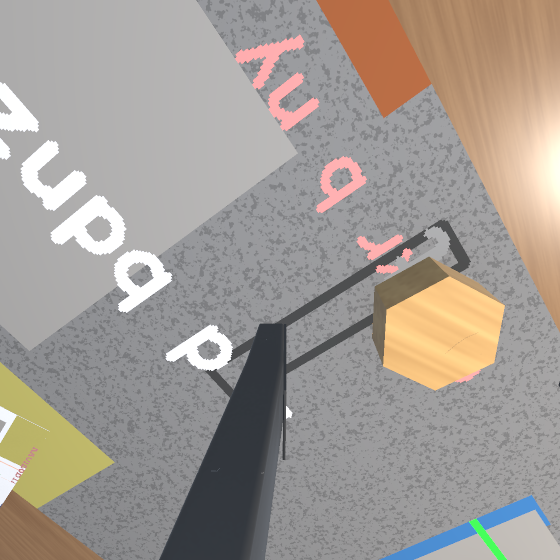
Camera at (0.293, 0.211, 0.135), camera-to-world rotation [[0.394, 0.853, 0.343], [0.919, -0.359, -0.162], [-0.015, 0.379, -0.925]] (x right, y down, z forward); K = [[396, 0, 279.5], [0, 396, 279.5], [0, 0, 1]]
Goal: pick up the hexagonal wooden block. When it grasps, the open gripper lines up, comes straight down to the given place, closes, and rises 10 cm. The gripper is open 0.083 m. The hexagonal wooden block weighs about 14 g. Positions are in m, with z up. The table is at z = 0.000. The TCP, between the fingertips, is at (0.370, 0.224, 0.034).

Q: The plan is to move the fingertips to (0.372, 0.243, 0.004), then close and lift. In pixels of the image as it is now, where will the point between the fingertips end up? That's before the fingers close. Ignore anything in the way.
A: (451, 296)

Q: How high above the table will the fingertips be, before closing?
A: 0.004 m

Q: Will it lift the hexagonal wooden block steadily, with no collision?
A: Yes

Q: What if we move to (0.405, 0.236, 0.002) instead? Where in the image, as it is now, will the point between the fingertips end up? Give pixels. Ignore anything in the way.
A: (454, 370)
